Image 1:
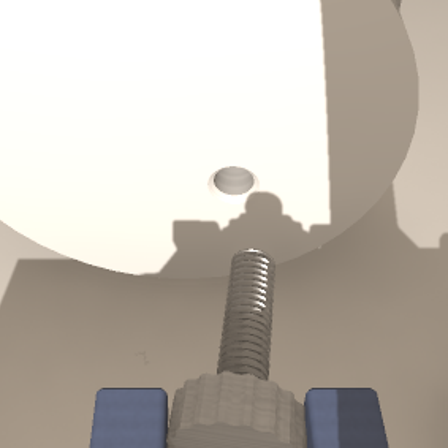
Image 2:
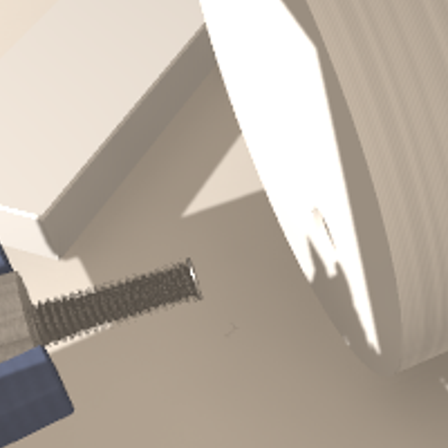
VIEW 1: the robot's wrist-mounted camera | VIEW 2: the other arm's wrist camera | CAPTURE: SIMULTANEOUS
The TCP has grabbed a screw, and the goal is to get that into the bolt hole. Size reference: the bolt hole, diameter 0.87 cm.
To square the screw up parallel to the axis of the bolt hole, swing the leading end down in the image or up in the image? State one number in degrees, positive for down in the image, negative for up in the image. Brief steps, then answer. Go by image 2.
Leading end at (196, 278)
30 mm back along its center line: (13, 333)
If it were straight, that would be at (17, 347)
The difference has a component of 15.2 px up in the image
At about 6.21 px/mm, that's 15.2 / 6.21 = 2.4 mm
Its rear end leans asin(2.4 / 30) = 5° that way, so its leading end points down in the image
So: -5

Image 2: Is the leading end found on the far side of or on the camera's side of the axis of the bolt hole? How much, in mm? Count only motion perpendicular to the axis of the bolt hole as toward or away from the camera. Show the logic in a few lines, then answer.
Image 2: leading end at (196, 278), bolt hole at (325, 235)
Image 1: leading end at (253, 262), bolt hole at (233, 185)
Let g be the gap along the axis, d the offset away from image 2's camera, and s the offset downward in image 2
s ≈ -1.2 mm
In image 2 it looks 22.7 mm out along the axis: 0.98 g + 0.18 d = 22.7
In image 1 it looks 3.9 mm across the axis (right is positive): -0.68 d + 0.73 s = 3.9
Solving: g = 24.5 mm, d = -7.0 mm
So: 7.0 mm to the camera's side

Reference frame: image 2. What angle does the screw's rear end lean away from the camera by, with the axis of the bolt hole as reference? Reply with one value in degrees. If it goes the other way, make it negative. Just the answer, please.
2
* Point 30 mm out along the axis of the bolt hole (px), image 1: (229, 309)
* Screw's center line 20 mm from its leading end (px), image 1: (243, 367)
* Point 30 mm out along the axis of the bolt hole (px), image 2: (165, 298)
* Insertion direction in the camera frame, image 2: [0.88, -0.35, 0.31]
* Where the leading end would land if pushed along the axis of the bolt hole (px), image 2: (329, 226)
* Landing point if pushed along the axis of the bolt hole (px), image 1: (253, 166)
